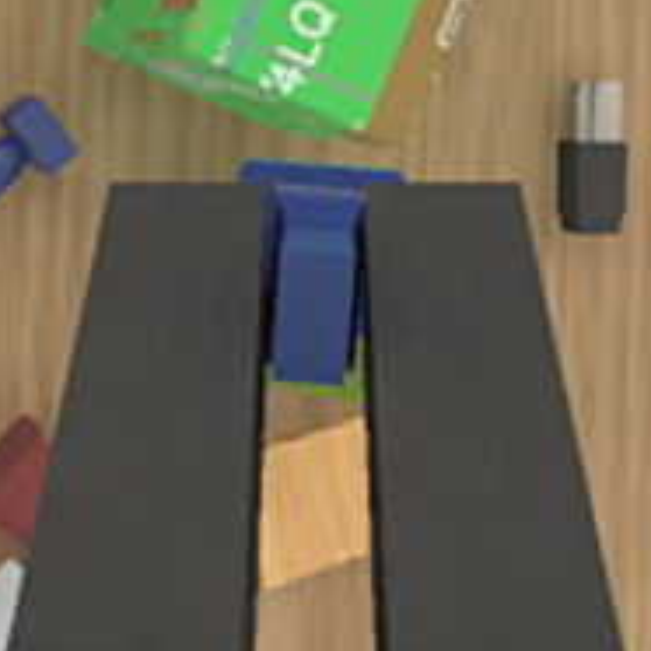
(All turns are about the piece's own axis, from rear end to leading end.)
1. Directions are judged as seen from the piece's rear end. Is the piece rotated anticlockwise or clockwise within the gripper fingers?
Clockwise

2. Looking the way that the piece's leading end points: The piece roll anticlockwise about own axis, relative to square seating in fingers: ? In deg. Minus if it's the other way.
-4

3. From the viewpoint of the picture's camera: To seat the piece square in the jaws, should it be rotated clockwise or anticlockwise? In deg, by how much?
4° anticlockwise

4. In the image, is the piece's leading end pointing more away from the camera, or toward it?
Away
